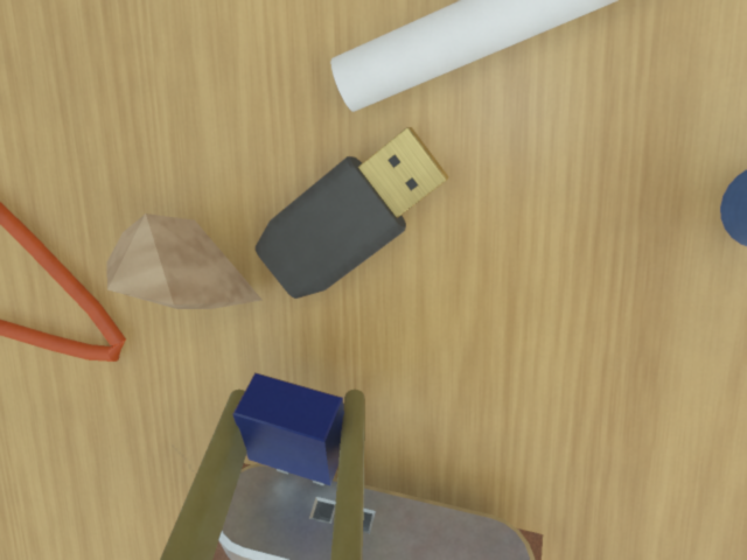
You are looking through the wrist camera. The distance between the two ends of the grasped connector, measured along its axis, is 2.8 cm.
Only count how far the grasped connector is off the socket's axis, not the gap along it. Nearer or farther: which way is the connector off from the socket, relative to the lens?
Farther
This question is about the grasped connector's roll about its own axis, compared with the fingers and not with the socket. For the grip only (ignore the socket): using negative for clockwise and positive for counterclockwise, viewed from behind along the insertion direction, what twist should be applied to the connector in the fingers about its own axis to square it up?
18°
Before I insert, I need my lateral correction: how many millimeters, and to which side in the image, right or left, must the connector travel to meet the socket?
6.7 mm, right
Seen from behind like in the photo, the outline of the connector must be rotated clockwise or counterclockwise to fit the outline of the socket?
counterclockwise
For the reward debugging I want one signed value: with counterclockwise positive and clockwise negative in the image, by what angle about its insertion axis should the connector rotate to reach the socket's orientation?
4°
